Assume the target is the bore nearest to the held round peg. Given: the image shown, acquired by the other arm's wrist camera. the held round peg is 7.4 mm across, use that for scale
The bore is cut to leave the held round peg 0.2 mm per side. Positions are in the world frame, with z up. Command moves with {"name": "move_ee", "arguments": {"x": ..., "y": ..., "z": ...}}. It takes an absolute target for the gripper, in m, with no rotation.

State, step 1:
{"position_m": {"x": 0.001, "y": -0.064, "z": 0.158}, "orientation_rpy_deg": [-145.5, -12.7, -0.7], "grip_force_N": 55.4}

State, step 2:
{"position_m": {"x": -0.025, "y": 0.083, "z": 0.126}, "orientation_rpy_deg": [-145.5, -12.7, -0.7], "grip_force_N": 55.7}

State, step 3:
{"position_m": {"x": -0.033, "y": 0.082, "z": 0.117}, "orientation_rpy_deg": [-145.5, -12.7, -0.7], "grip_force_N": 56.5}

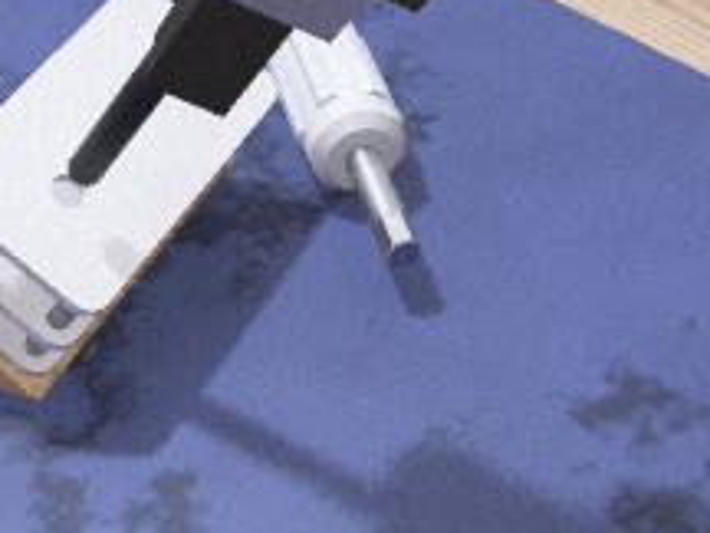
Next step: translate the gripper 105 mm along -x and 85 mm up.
{"name": "move_ee", "arguments": {"x": -0.138, "y": 0.082, "z": 0.202}}
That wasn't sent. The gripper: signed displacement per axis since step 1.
{"x": -0.034, "y": 0.146, "z": -0.041}
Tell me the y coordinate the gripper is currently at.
0.082 m
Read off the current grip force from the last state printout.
56.5 N
